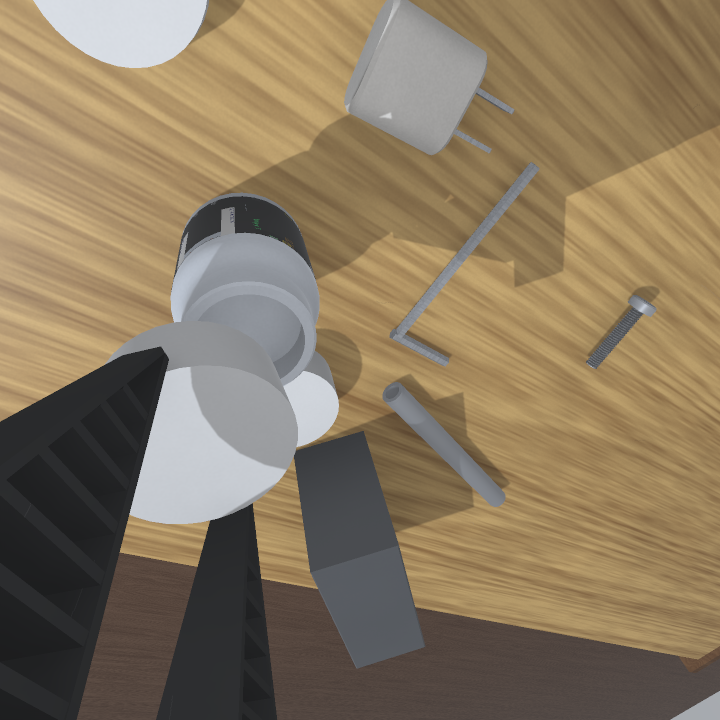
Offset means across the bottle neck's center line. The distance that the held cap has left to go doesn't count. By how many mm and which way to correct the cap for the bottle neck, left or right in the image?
13.4 mm right
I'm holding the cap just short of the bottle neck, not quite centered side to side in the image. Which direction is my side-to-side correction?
Rightward.
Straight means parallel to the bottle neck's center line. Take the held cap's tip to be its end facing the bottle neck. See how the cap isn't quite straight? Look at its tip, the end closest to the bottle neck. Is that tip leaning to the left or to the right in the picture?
Left
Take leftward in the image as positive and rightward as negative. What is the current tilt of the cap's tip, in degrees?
8.0°
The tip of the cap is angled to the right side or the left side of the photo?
It is angled to the left side.
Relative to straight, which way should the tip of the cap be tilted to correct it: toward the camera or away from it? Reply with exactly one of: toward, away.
toward
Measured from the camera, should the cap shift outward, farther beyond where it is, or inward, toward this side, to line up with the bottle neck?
Inward
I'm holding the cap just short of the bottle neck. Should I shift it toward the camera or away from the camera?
I should shift it toward the camera.
